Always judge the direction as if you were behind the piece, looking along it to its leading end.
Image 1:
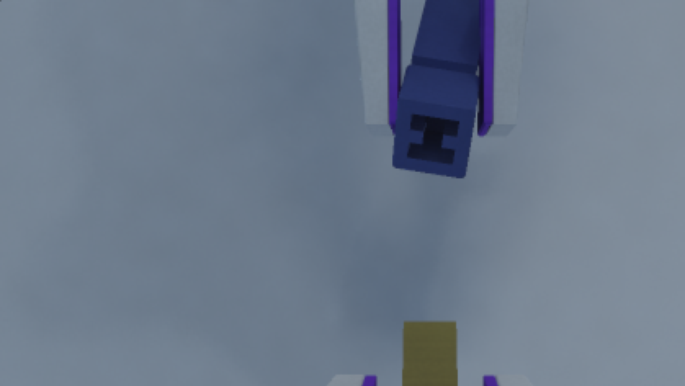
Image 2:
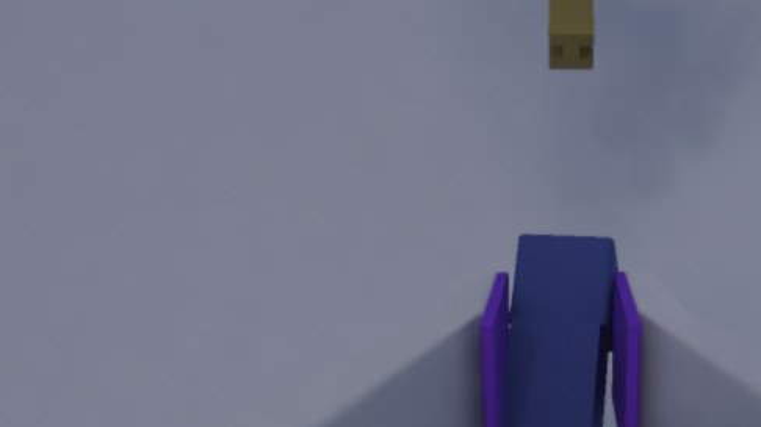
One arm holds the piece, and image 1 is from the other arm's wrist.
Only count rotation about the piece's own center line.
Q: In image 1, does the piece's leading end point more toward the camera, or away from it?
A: Toward
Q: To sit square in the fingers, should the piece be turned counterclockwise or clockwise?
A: Clockwise
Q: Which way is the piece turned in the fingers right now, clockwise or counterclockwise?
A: Counterclockwise
